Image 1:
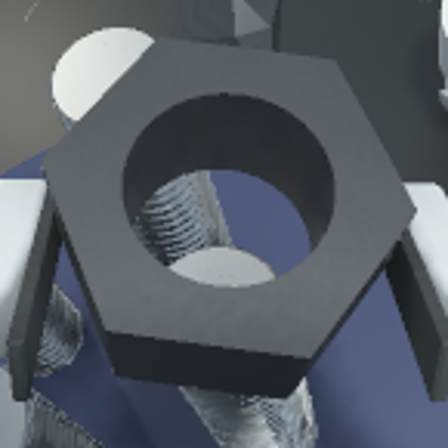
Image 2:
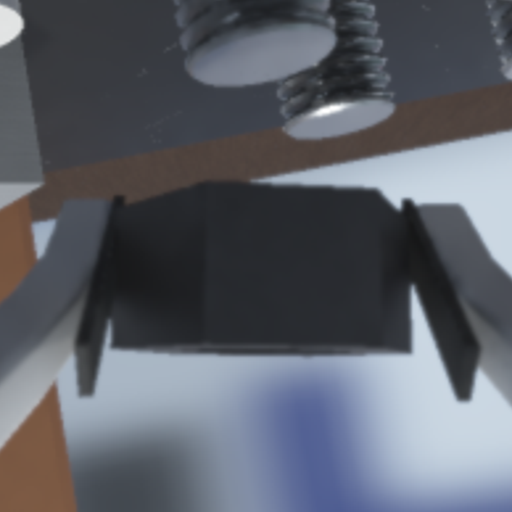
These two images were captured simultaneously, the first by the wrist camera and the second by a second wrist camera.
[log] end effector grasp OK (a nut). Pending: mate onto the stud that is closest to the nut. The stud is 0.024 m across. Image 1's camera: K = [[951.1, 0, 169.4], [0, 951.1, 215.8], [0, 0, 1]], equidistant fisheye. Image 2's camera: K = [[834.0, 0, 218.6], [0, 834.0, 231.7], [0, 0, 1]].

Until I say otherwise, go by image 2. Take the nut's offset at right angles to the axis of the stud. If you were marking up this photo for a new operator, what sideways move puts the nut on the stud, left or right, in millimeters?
Right, 4.1 mm
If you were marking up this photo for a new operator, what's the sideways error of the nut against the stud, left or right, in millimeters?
Left, 4.1 mm
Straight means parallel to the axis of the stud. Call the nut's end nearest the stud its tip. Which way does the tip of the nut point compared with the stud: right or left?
Right
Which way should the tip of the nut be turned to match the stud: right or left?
Left
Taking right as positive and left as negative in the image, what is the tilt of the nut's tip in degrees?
11°
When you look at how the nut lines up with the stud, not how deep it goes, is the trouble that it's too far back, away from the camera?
No
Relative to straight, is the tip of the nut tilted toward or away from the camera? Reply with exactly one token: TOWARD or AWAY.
AWAY
